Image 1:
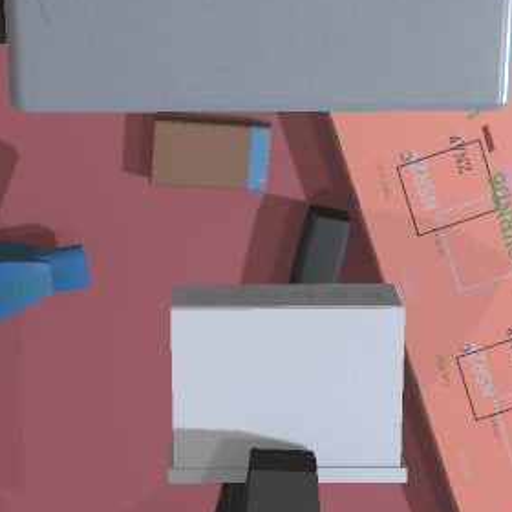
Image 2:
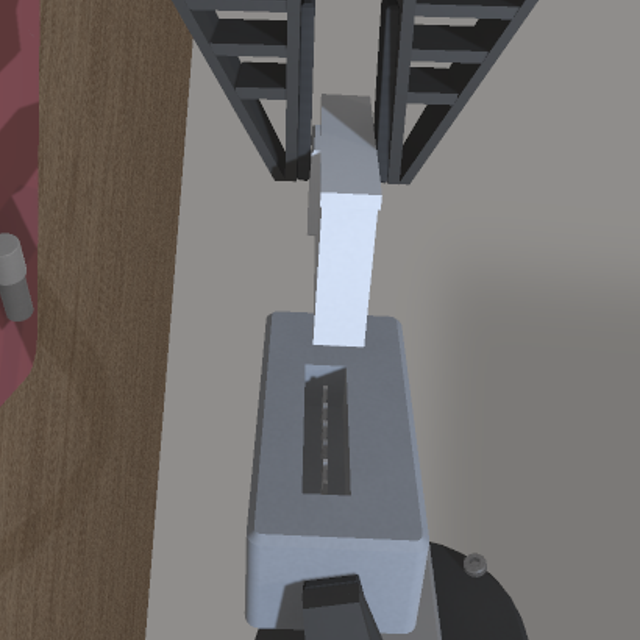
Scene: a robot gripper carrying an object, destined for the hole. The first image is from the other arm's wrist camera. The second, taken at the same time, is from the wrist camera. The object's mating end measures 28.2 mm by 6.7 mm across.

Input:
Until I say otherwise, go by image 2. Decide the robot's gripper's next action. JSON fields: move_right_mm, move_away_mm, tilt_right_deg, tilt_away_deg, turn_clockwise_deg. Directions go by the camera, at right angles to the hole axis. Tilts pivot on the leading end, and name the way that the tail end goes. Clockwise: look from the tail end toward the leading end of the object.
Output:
{"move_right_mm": 0.0, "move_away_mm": 0.0, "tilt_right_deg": 0, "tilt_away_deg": 0, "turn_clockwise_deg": 0}

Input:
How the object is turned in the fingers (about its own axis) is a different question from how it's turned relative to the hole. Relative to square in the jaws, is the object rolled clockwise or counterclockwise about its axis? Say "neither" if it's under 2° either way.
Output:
neither
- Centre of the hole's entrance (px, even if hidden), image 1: (287, 81)
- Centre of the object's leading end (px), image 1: (285, 294)
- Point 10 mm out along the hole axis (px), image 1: (287, 162)
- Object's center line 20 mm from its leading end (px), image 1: (285, 440)
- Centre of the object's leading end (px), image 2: (336, 285)
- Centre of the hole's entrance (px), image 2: (326, 424)
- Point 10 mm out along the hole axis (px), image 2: (329, 375)
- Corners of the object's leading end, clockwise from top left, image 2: (314, 232), (356, 234), (363, 348), (312, 346)
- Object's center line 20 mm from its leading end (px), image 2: (346, 163)
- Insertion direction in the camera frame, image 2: [-0.05, 0.88, 0.48]
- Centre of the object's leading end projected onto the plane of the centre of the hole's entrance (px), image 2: (326, 424)
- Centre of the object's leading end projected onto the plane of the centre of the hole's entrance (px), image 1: (287, 81)
